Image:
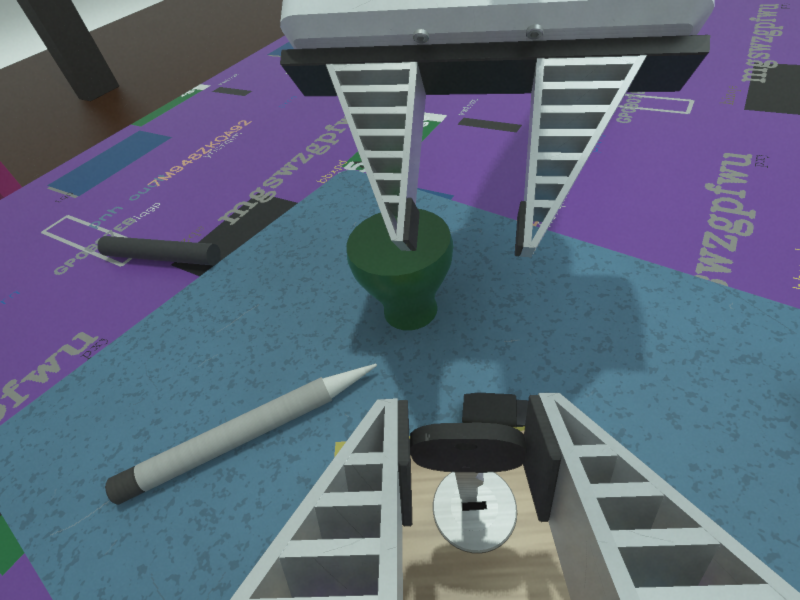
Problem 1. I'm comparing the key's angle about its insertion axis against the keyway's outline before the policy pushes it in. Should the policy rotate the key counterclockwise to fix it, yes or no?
Yes.
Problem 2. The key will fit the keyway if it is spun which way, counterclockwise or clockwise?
counterclockwise
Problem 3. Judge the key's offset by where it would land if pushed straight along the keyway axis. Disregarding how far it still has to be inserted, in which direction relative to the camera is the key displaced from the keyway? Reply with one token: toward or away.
away
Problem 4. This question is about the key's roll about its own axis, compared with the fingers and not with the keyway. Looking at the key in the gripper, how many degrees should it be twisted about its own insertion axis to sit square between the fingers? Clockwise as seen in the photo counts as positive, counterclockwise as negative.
-4°
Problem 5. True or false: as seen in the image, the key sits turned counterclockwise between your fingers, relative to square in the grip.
False
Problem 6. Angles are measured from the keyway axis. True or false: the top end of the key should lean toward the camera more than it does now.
False
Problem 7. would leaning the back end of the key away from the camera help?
yes
